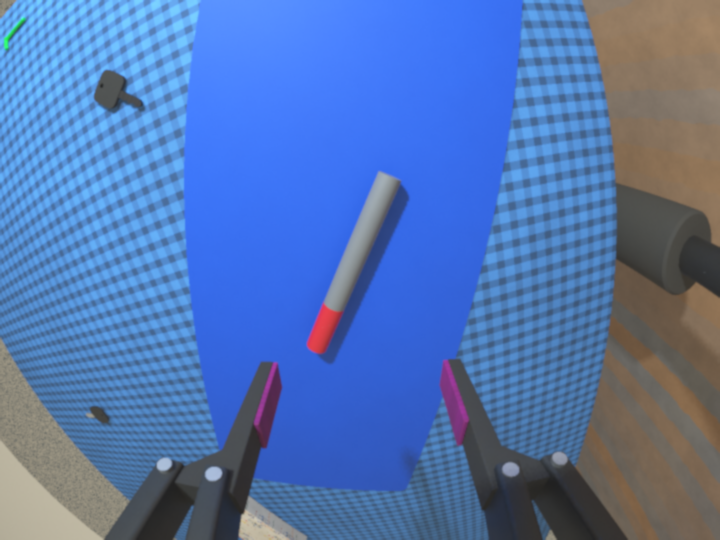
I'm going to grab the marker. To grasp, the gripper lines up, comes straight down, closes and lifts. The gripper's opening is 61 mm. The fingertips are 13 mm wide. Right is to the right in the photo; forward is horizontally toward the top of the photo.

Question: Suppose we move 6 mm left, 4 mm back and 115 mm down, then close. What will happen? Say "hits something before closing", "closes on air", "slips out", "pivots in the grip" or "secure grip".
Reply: slips out

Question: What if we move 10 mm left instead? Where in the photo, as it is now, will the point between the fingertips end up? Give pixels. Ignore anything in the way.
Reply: (333, 375)

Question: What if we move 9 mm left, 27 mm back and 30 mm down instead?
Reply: (341, 378)

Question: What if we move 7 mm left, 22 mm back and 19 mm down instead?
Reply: (345, 385)

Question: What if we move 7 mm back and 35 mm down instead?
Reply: (360, 339)
